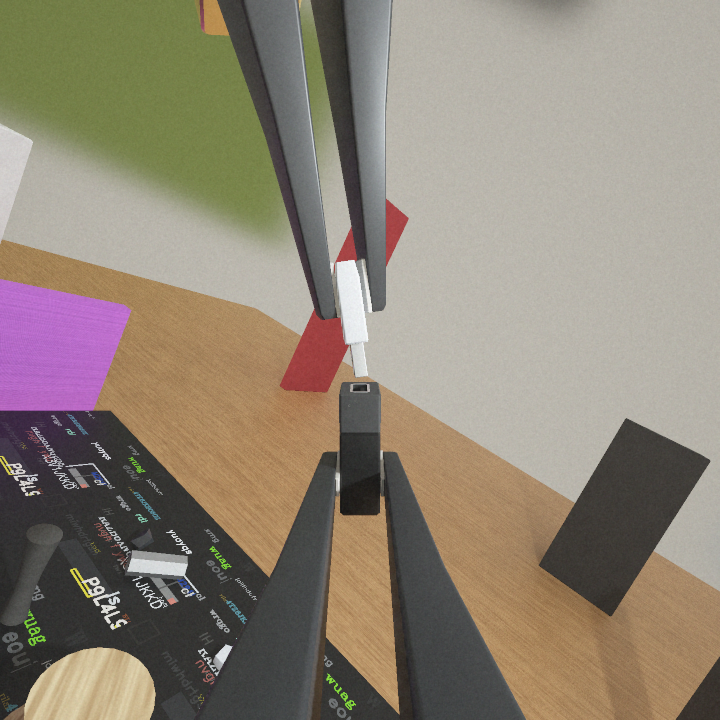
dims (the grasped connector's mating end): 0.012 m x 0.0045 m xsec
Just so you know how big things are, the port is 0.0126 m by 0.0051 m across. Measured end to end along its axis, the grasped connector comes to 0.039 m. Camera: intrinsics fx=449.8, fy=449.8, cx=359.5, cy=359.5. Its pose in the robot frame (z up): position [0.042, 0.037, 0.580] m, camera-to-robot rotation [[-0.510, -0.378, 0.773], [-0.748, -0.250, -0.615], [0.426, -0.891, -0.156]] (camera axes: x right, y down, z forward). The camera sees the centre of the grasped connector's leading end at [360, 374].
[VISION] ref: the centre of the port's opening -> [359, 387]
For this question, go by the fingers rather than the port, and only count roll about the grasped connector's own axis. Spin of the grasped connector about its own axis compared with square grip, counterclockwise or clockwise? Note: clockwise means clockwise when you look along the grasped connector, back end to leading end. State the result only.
clockwise
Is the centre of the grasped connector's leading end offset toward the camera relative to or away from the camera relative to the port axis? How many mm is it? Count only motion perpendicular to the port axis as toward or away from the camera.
away, 1.6 mm
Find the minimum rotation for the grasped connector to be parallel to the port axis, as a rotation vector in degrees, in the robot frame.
[7, -5, 0]
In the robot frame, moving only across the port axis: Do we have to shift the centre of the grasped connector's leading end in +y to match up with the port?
yes
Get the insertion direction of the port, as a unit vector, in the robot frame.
[-0.26, -0.34, -0.90]
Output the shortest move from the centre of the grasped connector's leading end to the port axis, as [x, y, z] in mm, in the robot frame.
[-1.2, 1.0, 0.0]
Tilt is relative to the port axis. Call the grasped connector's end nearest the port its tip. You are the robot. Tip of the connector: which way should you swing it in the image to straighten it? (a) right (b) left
b
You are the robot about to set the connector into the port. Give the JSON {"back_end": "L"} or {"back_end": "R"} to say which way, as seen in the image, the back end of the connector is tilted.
{"back_end": "L"}
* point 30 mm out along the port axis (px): [359, 302]
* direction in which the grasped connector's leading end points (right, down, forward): [0.14, 0.98, 0.14]
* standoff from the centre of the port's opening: 4.6 mm
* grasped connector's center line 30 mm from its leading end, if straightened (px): [360, 289]
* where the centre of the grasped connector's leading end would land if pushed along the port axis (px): [360, 386]
